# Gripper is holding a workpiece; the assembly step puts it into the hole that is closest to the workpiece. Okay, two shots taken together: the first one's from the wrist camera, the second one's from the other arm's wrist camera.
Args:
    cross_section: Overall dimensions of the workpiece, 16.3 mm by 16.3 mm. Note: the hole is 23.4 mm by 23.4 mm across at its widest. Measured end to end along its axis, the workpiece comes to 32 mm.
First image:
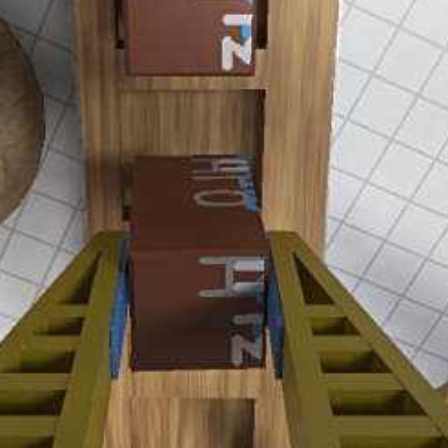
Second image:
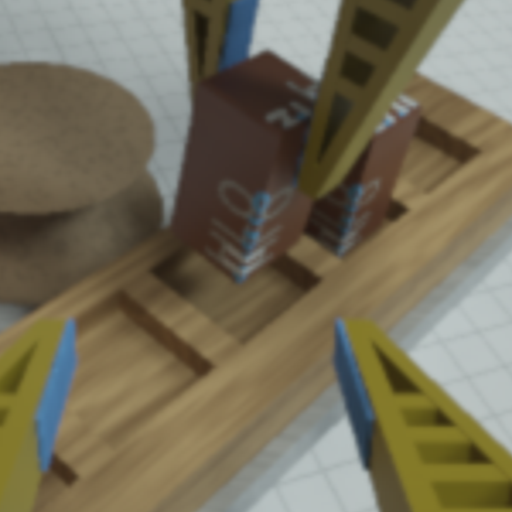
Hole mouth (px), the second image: (236, 275)
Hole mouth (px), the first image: (191, 157)
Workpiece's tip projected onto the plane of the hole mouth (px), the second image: (225, 282)
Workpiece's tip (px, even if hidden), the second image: (233, 239)
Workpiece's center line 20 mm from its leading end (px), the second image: (257, 150)
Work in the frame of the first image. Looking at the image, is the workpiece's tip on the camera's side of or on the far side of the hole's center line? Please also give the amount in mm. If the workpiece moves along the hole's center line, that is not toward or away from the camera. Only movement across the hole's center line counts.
2.9 mm to the far side
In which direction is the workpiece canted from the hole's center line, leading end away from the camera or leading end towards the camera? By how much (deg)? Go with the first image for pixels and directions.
2.1° away
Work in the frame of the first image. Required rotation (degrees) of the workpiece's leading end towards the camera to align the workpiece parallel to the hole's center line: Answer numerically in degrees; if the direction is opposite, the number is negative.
2.1
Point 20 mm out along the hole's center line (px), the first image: (191, 212)
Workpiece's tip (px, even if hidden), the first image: (189, 203)
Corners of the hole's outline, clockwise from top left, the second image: (147, 270), (231, 214), (324, 279), (243, 346)
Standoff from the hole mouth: 11.2 mm
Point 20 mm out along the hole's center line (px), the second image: (253, 194)
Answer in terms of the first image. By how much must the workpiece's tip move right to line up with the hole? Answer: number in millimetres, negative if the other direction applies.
0.2
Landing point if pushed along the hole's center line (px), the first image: (190, 174)
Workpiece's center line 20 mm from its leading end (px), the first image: (195, 266)
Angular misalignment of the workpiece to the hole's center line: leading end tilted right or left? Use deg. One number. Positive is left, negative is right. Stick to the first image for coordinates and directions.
2.3
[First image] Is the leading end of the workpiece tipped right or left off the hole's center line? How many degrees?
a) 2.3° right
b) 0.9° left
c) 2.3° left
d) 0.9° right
c
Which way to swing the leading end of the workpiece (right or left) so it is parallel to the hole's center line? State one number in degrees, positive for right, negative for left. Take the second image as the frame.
3.1
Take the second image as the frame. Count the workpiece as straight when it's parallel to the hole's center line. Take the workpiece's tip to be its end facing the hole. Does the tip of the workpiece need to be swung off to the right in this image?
Yes.
